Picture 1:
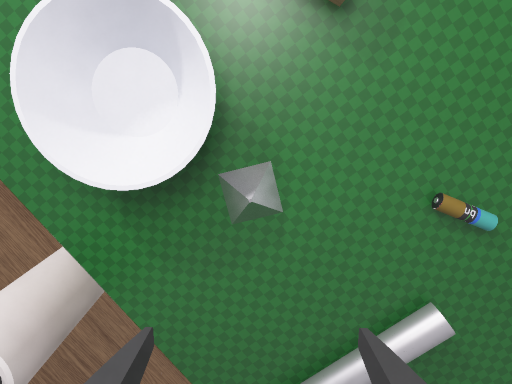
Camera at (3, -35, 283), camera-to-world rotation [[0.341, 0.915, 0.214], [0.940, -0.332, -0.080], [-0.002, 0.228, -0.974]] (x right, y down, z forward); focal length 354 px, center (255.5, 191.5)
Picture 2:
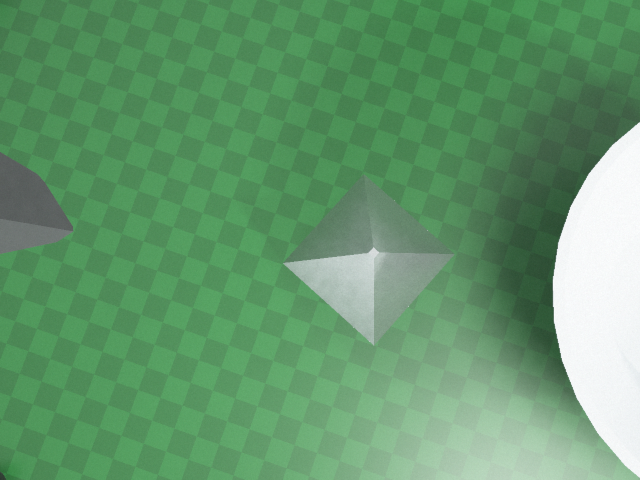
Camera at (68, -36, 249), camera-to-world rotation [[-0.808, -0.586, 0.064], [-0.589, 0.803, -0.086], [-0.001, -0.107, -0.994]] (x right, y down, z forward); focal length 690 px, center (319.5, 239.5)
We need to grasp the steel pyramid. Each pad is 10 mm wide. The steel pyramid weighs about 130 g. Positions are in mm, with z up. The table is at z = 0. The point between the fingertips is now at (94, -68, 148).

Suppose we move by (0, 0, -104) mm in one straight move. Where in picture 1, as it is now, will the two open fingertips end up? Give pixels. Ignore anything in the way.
(194, 245) and (317, 245)

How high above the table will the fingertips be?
43 mm

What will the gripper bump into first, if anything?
Nothing

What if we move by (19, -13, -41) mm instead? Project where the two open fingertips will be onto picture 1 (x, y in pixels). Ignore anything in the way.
(166, 325) and (325, 325)
